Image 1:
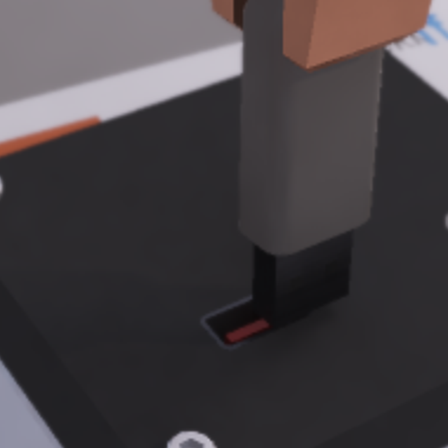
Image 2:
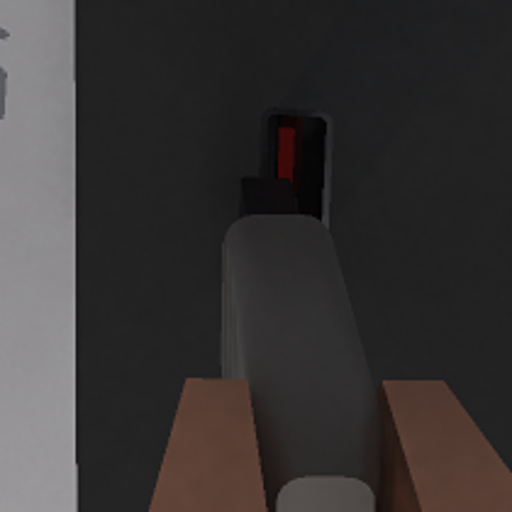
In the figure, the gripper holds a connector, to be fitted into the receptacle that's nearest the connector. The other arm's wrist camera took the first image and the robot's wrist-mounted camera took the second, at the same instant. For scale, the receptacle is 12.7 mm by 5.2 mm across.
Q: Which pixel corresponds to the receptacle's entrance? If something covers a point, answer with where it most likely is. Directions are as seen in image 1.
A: [256, 315]

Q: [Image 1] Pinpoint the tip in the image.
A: [300, 303]

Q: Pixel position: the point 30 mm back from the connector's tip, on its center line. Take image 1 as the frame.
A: [310, 93]

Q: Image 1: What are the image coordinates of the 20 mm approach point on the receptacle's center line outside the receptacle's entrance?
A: [277, 197]

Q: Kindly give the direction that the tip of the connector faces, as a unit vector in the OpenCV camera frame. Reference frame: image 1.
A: [0.04, 0.85, 0.53]

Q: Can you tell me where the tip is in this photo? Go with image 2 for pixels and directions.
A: [263, 238]

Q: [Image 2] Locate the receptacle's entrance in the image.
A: [294, 182]

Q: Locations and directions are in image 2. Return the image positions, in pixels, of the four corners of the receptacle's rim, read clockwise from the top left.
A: [267, 113], [326, 117], [320, 250], [263, 245]

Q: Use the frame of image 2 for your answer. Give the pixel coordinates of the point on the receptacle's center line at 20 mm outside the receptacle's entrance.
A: [274, 277]

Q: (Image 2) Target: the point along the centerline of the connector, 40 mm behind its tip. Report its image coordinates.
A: [311, 488]

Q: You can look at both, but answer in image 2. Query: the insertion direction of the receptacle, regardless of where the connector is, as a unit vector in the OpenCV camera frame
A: [0.19, -0.30, 0.94]

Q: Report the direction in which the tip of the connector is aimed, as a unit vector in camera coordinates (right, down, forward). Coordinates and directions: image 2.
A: [0.01, -0.31, 0.95]

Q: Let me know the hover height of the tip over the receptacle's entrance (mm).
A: 2 mm

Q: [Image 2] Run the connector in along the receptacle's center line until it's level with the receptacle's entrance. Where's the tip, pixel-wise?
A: [265, 229]

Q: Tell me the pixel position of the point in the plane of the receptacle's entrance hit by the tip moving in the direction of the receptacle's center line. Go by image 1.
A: [298, 315]

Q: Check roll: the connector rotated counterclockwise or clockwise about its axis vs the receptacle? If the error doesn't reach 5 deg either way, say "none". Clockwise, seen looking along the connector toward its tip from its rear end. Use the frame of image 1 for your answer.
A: none

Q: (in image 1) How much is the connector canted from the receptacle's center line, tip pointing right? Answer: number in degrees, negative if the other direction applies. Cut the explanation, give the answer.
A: +7

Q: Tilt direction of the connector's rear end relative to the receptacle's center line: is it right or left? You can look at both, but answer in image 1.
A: left

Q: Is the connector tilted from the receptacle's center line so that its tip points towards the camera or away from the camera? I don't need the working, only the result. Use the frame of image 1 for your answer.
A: towards

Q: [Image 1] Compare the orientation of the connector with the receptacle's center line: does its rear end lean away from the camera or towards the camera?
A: away

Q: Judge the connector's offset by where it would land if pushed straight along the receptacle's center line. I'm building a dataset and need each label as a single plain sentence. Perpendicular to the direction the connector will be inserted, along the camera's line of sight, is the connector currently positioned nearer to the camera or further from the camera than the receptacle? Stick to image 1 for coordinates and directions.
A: It is positioned further from the camera.

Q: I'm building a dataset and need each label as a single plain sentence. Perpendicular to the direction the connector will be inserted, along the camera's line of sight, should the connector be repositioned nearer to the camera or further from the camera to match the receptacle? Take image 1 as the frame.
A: It should be repositioned nearer to the camera.
